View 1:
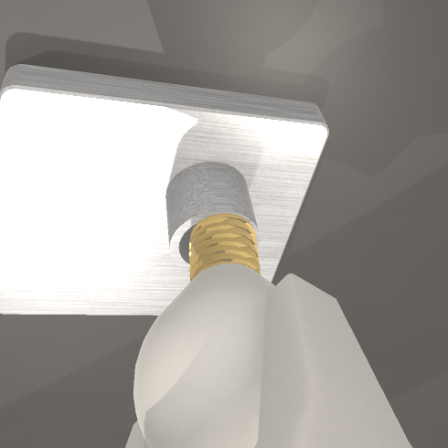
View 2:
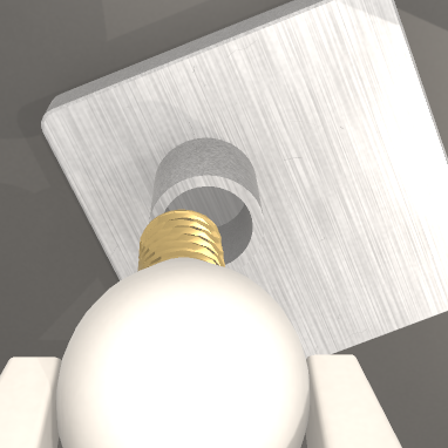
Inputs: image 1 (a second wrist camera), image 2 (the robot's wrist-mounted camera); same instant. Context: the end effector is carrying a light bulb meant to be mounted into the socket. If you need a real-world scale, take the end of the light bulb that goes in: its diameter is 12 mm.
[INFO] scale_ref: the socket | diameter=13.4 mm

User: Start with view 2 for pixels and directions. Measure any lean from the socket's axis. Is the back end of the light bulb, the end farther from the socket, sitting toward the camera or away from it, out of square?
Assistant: Away from it
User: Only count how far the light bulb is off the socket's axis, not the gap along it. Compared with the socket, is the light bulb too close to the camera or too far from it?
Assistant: Too far
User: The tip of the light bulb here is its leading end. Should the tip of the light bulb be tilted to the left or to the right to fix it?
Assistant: The tip should be tilted to the right.
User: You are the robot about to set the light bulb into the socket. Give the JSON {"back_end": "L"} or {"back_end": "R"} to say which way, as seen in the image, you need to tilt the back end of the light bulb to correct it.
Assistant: {"back_end": "L"}
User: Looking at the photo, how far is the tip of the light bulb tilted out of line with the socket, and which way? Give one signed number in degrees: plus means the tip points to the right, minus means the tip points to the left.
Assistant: -2°
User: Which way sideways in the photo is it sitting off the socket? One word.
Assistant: left
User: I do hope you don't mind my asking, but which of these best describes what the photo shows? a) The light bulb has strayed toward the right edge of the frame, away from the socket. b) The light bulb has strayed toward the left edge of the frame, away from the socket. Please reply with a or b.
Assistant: b
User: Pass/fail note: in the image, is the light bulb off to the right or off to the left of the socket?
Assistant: Off to the left
